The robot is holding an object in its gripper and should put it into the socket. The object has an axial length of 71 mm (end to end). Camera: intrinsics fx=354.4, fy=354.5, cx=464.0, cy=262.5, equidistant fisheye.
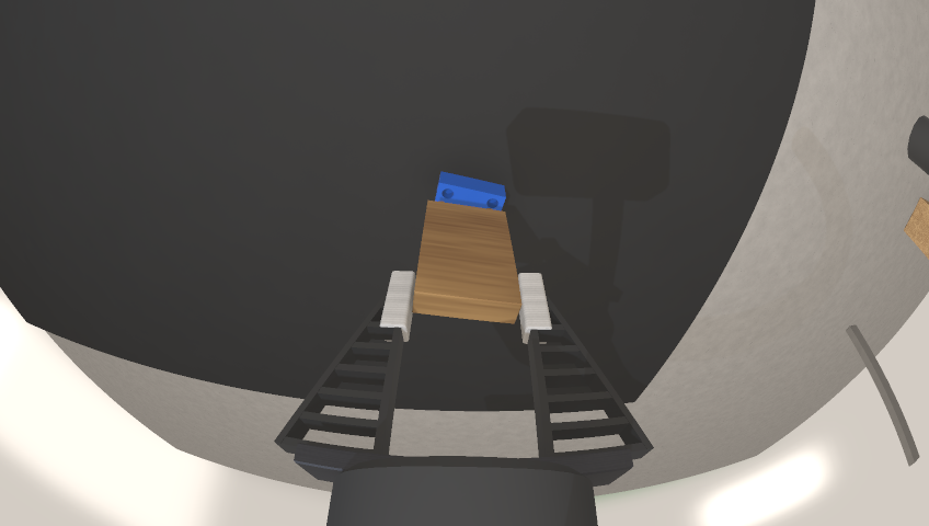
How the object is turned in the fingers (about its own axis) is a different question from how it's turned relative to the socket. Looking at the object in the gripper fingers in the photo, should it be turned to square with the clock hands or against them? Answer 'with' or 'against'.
against
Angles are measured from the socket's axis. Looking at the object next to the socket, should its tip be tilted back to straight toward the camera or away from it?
Its tip should be tilted back toward the camera.
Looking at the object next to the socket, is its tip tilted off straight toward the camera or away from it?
Its tip is tilted off away from the camera.
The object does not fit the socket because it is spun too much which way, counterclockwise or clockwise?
counterclockwise
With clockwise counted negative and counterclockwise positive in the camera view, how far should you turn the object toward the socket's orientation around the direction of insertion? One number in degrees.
-4°
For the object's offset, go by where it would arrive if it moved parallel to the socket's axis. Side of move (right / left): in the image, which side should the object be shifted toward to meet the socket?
Right
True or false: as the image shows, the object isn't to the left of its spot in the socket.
False
